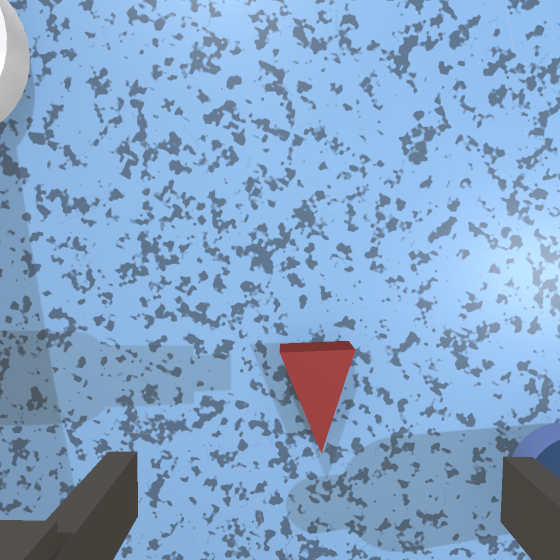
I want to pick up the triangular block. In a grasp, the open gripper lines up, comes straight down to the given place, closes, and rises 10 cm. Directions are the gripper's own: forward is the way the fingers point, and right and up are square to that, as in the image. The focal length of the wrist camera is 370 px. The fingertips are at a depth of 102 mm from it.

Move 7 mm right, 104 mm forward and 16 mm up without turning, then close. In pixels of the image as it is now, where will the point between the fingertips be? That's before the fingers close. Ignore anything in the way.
(314, 342)

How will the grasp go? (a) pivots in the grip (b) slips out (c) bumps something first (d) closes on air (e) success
e

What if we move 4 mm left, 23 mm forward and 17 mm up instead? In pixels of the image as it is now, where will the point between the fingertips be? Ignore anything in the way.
(299, 392)

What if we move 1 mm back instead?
(318, 486)

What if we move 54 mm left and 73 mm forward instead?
(188, 389)

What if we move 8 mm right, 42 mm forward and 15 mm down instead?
(329, 454)

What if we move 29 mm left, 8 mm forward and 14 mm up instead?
(217, 420)

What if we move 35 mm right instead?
(447, 486)

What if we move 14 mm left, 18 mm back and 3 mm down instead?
(262, 547)
